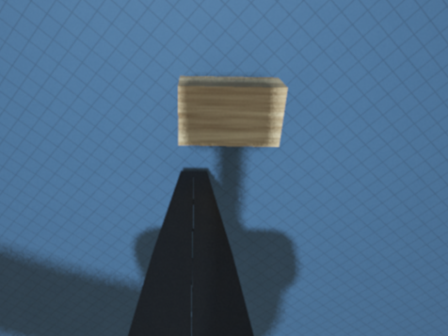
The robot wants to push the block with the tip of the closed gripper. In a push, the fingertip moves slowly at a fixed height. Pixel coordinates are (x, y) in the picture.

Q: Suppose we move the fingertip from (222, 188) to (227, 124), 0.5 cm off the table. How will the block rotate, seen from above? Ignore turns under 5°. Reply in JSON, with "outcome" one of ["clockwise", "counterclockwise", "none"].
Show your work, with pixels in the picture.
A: In the picture, it goes mostly up.
The center of mass is at (228, 111).
The push's line passes through the center of mass.
Pushing up, through the center of mass, slides it with almost no turn.
Answer: {"outcome": "none"}
